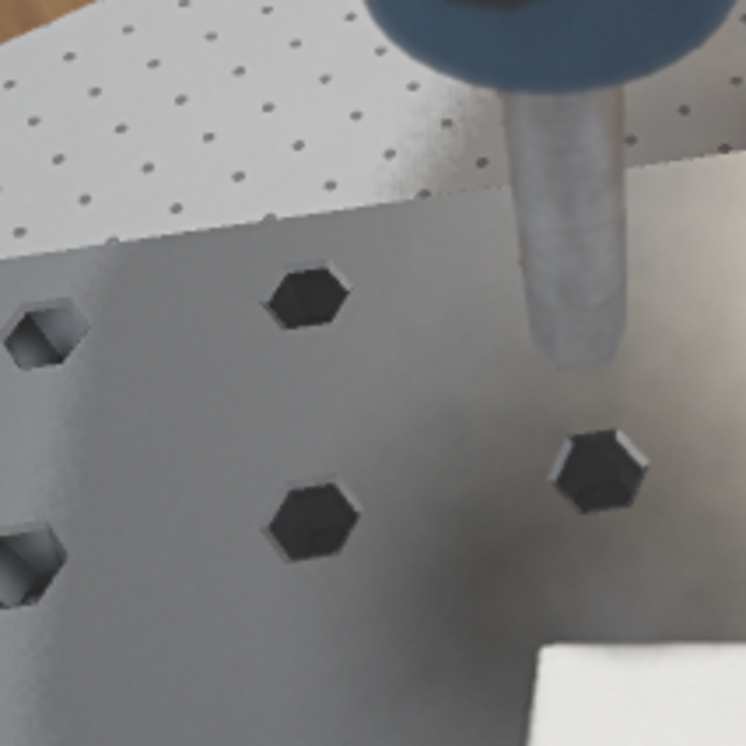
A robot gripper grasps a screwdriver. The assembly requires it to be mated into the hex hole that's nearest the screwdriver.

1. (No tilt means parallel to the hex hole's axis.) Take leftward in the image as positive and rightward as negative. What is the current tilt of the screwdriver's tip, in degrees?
2°

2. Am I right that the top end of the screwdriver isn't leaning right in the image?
No
